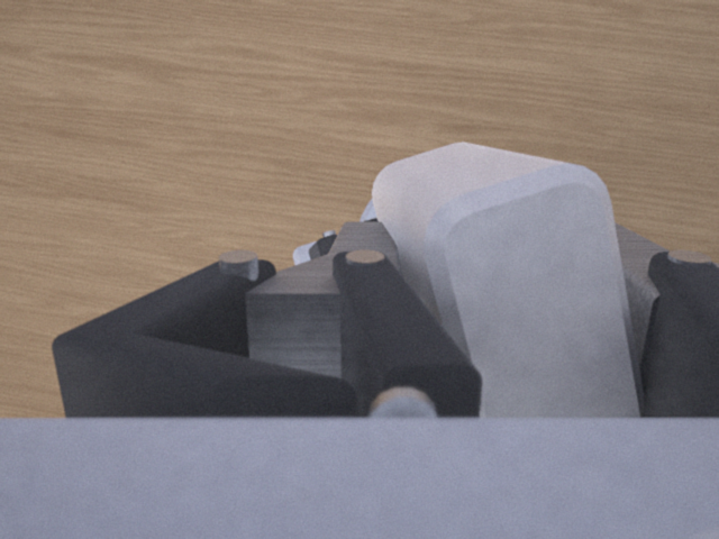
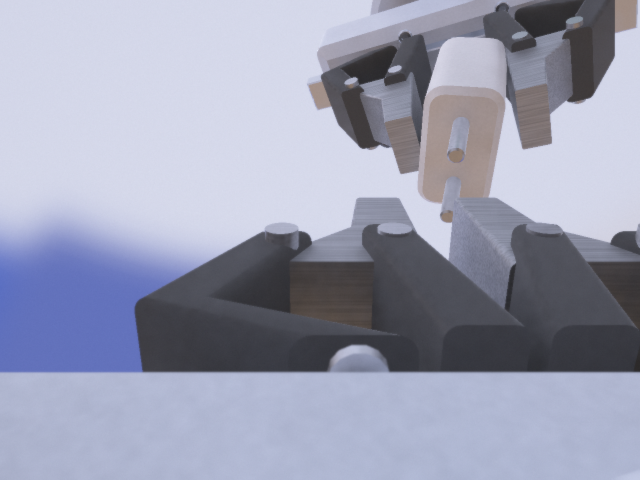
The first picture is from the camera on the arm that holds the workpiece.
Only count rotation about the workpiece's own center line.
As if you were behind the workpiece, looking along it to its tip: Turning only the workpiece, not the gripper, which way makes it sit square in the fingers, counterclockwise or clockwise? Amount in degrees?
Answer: Clockwise, 17 degrees
